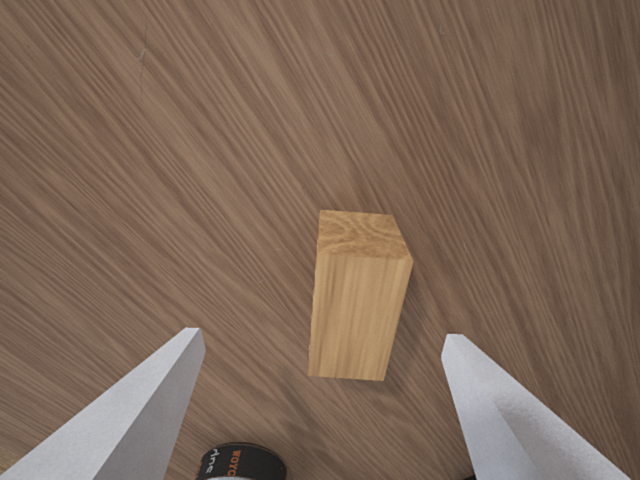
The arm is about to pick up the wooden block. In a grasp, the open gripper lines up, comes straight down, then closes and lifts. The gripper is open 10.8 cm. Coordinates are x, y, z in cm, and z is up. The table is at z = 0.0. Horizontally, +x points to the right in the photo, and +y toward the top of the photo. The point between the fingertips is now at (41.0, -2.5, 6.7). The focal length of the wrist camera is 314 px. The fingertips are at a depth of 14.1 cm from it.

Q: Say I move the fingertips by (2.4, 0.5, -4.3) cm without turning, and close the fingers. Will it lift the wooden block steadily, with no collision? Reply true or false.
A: true

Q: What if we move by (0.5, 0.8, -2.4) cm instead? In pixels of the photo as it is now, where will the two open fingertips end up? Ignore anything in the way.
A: (227, 292) and (441, 297)

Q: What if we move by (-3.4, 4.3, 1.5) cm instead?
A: (69, 279) and (380, 285)

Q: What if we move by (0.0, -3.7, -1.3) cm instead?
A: (223, 370) and (423, 376)

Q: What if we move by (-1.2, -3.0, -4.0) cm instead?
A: (215, 325) and (393, 329)
